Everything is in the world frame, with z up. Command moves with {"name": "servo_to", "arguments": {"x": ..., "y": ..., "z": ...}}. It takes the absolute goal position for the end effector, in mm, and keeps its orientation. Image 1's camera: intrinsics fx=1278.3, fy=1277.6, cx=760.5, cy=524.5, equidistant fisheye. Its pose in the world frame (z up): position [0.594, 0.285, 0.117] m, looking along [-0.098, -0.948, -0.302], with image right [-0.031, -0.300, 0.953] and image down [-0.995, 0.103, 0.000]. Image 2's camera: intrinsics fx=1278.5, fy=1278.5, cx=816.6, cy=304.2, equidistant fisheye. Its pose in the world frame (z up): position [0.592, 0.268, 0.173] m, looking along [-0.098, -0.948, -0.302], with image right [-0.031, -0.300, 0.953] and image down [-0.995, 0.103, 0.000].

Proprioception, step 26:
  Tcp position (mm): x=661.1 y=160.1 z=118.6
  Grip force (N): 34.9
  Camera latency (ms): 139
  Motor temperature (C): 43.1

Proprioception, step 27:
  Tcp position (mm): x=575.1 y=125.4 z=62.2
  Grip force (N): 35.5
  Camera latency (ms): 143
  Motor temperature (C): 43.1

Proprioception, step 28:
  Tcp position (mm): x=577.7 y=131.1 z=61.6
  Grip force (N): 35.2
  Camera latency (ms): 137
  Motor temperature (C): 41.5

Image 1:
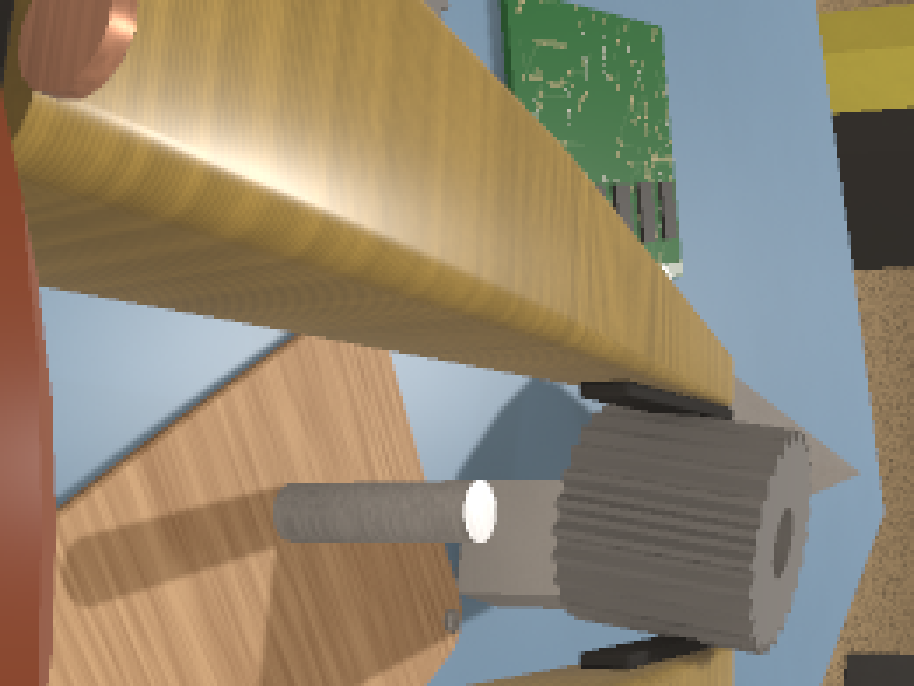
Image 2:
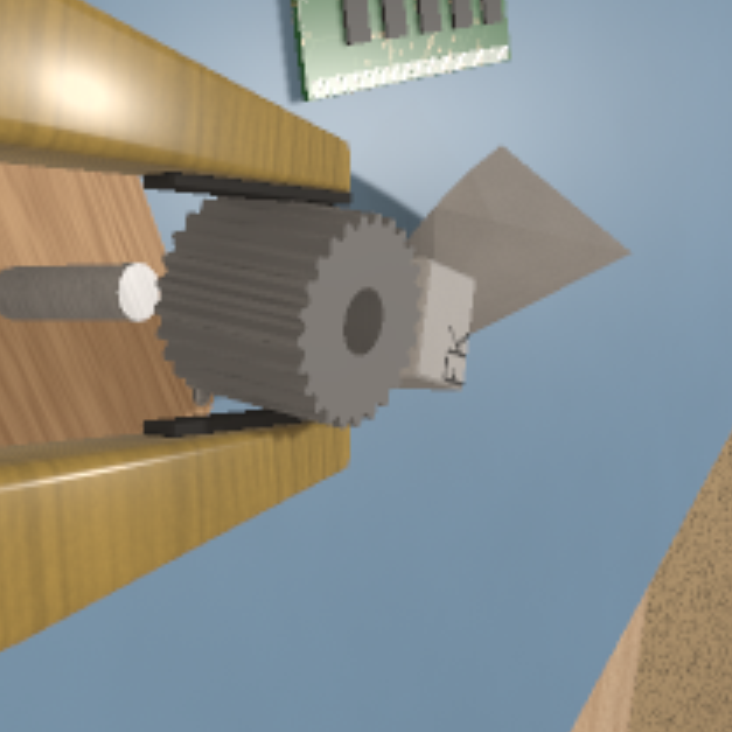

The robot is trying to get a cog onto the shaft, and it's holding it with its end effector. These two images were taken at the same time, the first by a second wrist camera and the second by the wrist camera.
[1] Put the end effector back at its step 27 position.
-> {"name": "servo_to", "arguments": {"x": 575.1, "y": 125.4, "z": 62.2}}
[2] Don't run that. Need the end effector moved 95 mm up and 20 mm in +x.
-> {"name": "servo_to", "arguments": {"x": 597.7, "y": 131.1, "z": 156.6}}
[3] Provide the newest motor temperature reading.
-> 41.5 C
